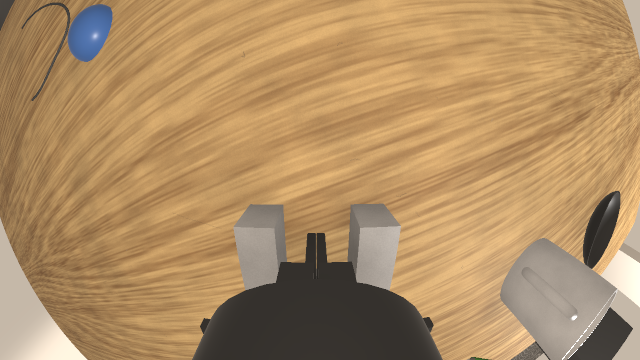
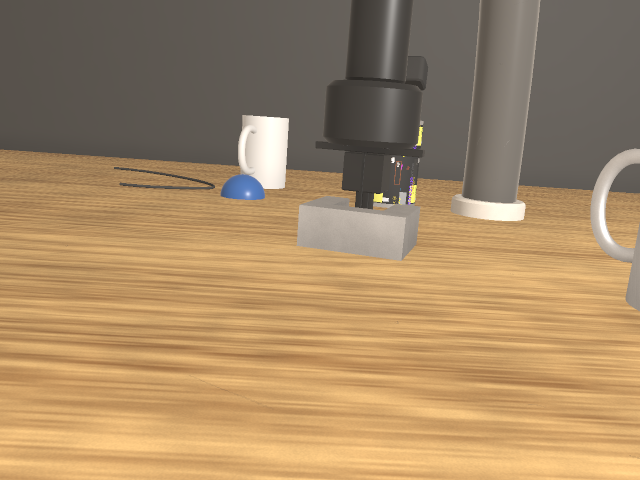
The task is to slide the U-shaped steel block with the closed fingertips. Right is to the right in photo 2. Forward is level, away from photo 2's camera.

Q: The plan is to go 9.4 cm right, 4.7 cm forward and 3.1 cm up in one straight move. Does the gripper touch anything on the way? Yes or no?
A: Yes
